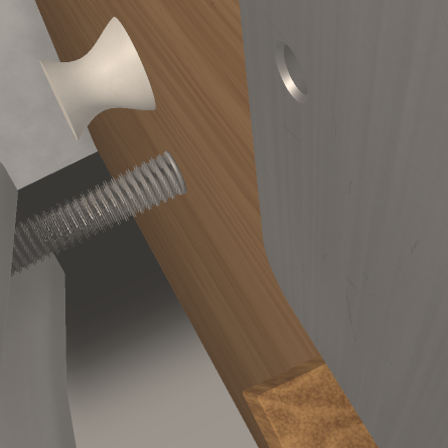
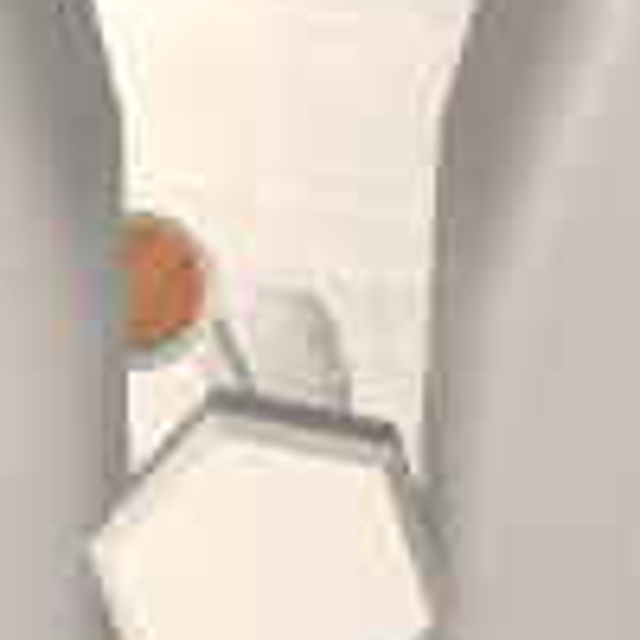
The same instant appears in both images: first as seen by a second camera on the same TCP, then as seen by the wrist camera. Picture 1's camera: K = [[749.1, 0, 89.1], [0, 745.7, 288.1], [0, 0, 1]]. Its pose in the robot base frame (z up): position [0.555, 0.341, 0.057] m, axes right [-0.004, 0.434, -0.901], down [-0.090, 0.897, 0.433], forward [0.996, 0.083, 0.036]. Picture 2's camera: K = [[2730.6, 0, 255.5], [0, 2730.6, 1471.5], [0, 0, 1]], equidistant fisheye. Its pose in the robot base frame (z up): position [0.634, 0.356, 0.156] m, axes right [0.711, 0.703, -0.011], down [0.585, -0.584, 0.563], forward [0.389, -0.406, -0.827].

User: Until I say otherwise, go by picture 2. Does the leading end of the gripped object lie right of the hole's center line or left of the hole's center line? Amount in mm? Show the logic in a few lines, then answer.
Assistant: Tip at [276, 354], hole at [135, 291]
Gap along the axis ≈ 16.2 mm
Pushed straight in, it lands at [277, 291]
Its miss has a component of 142.0 px right
Scale that way ≈ 21.64 px/mm
Offset = 142.0 / 21.64 = 6.6 mm
Answer: 6.6 mm right
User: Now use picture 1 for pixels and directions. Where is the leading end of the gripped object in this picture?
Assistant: [177, 171]
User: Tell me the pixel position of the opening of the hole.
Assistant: [290, 72]
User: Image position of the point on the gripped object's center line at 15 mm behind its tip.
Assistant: [68, 223]
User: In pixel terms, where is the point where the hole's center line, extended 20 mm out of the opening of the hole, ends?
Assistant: [135, 147]
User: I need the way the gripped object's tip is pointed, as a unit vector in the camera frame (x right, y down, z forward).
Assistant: [0.90, -0.43, -0.04]
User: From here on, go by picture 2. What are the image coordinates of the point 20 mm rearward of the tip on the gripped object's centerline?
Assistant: [273, 463]
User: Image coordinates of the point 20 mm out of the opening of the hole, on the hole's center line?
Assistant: [109, 372]
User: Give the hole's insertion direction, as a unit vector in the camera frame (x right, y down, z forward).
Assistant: [0.01, -0.56, 0.83]
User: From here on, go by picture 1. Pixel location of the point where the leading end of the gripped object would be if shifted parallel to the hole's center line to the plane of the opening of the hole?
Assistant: [295, 114]
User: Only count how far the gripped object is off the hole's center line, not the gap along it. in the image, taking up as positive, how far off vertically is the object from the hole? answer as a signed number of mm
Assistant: -4.7 mm
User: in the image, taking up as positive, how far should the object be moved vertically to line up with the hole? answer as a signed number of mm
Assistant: +4.7 mm
